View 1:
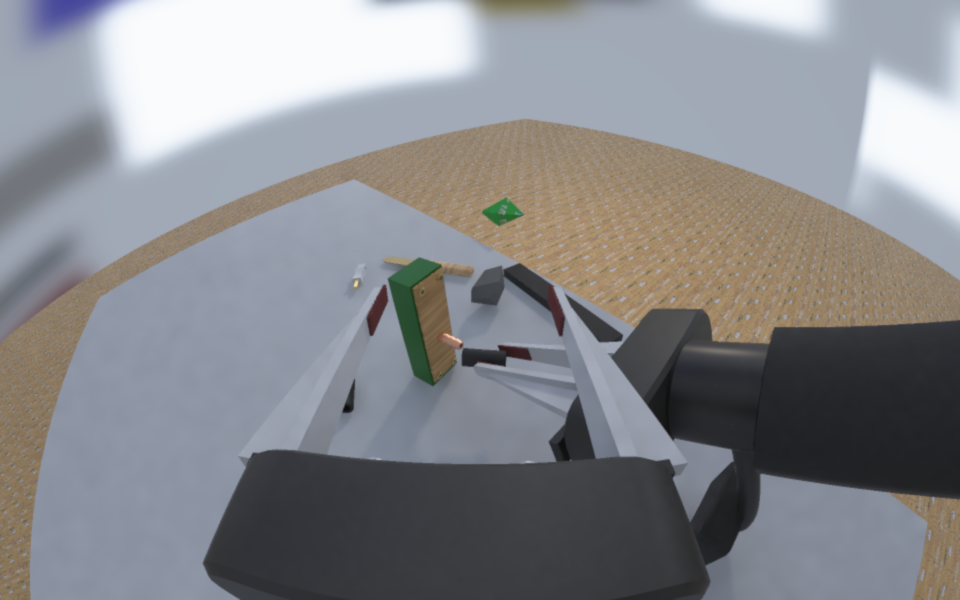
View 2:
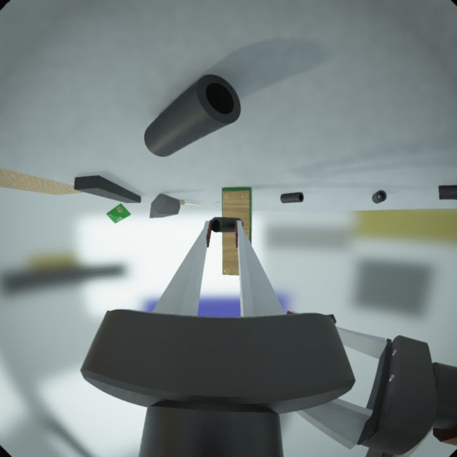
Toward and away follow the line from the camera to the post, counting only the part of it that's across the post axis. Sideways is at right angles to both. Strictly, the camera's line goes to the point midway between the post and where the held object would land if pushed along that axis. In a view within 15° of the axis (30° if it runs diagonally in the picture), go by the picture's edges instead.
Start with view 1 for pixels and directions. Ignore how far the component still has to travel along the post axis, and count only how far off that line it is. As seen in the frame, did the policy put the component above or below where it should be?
Below
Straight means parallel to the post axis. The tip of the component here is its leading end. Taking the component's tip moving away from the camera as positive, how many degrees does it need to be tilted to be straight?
19°
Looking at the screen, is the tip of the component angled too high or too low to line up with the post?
Too low
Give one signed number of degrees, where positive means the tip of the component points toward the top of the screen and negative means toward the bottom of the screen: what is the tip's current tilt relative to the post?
-20
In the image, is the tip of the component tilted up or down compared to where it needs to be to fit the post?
down
